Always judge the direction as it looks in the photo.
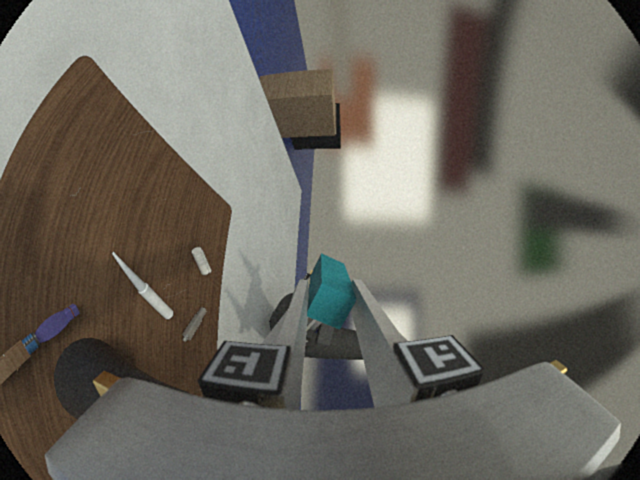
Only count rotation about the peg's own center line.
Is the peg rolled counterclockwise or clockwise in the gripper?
Clockwise
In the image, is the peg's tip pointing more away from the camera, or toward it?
Away
